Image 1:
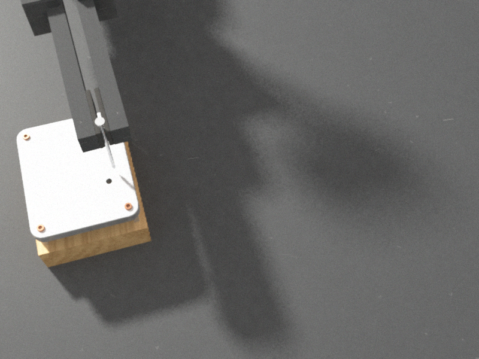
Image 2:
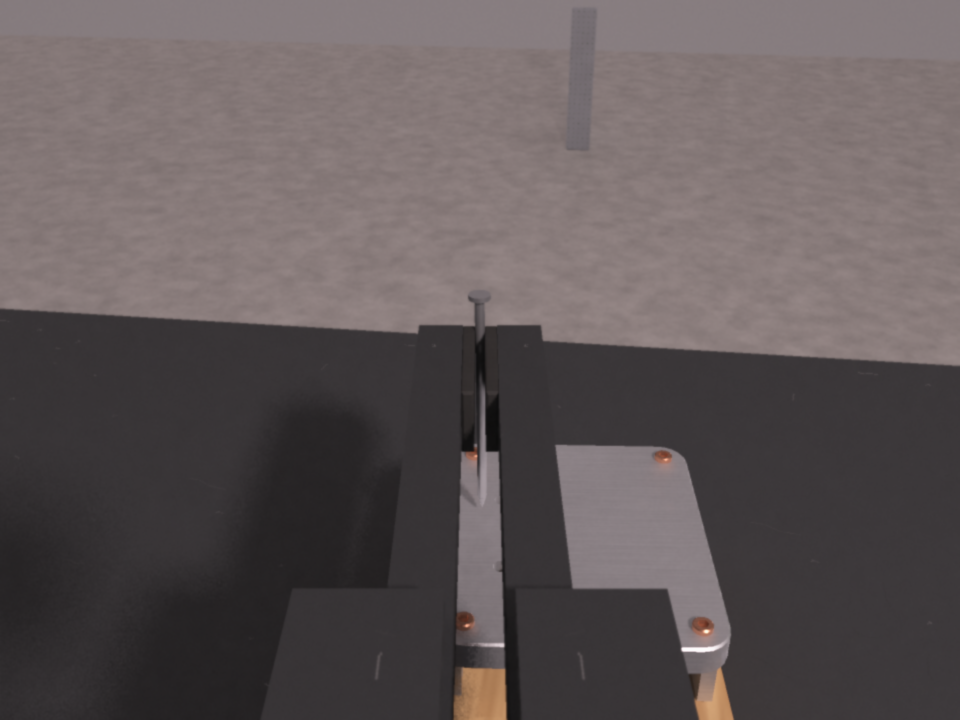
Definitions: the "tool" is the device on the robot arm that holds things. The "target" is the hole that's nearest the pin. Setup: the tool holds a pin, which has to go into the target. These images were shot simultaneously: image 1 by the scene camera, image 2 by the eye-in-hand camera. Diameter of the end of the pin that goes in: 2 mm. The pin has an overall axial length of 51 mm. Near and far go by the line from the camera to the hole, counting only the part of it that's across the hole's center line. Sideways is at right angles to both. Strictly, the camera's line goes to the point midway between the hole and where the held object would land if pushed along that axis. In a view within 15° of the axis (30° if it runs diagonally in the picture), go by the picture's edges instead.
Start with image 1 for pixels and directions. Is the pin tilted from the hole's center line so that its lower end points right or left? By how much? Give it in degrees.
left, 1 deg
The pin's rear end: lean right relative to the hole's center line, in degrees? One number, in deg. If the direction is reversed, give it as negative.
1
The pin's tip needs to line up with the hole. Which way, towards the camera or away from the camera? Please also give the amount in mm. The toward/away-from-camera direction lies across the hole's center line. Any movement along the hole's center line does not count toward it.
towards, 4.7 mm
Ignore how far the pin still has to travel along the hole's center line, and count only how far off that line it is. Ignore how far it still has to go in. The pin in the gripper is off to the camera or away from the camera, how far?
Away from the camera, 4.7 mm.
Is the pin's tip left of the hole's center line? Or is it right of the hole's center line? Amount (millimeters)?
right, 4.9 mm
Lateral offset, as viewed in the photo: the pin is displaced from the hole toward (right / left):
Right
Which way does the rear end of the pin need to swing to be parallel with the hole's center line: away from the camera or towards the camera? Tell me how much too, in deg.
away, 2 deg
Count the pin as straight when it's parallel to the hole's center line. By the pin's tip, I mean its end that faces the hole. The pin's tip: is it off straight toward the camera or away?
Away, by 2°.
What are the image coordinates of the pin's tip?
(114, 169)
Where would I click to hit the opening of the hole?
(108, 181)
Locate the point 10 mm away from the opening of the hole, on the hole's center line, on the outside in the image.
(105, 172)
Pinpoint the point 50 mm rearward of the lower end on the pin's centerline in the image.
(100, 122)
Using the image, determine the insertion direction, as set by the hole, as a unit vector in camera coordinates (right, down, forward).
[-0.02, 0.44, 0.90]
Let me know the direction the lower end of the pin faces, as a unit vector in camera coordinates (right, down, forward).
[-0.04, 0.42, 0.91]
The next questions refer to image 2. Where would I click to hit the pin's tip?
(482, 506)
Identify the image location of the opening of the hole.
(502, 499)
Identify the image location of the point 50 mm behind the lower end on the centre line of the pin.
(479, 299)
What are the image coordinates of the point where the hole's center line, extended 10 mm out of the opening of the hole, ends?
(502, 463)
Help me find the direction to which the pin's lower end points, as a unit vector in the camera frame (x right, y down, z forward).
[0.01, 0.89, 0.46]
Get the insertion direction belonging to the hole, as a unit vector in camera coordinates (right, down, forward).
[0.00, 0.87, 0.49]
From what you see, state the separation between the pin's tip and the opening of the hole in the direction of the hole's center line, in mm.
2.1 mm
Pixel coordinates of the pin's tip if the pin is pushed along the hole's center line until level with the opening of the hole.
(482, 513)
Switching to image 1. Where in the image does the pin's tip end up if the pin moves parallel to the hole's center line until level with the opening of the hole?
(115, 170)
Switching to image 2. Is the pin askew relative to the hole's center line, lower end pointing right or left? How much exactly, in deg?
right, 1 deg
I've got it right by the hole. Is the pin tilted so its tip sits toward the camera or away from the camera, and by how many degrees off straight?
Tip toward the camera, 2°
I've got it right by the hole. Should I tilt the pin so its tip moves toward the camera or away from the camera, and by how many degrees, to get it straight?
Tip away from the camera, 2°
